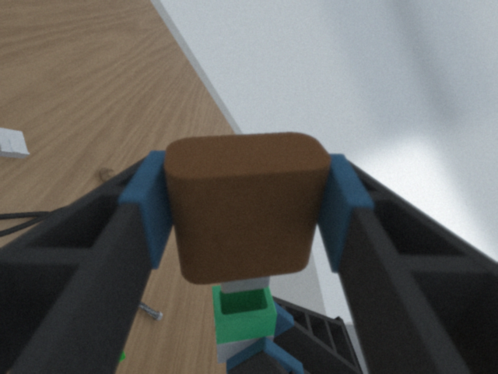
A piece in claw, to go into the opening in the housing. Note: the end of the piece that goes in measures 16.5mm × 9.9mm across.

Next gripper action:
It's lined up and straight, so push it straight in.
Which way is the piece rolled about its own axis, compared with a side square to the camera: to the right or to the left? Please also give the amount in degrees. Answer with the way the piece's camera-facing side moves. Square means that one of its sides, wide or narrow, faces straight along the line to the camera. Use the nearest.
11° right
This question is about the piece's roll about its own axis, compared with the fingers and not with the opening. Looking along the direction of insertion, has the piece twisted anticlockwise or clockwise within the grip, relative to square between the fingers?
anticlockwise
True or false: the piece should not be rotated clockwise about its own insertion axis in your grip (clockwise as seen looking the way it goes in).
False
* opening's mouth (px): [243, 299]
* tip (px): [243, 279]
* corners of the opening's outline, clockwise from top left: [218, 290], [262, 284], [268, 308], [221, 315]
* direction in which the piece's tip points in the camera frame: [-0.02, 0.82, 0.58]
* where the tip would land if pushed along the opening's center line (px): [242, 298]
